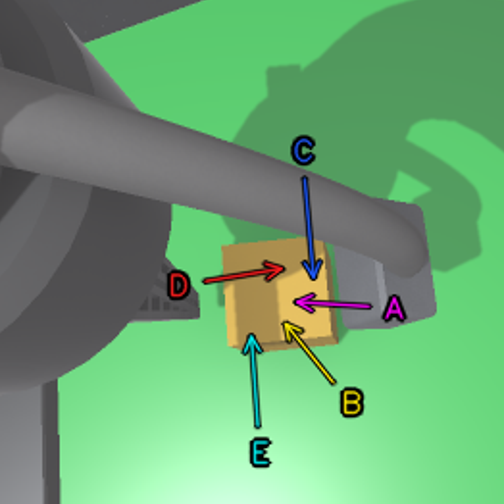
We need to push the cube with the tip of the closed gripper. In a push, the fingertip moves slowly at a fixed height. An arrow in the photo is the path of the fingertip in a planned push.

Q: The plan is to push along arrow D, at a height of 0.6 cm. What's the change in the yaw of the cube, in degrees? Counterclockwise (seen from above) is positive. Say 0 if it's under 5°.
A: -21

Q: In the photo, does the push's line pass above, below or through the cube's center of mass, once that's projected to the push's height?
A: Above it

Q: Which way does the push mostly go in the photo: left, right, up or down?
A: right

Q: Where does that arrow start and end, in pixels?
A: From (205, 281) to (281, 268)
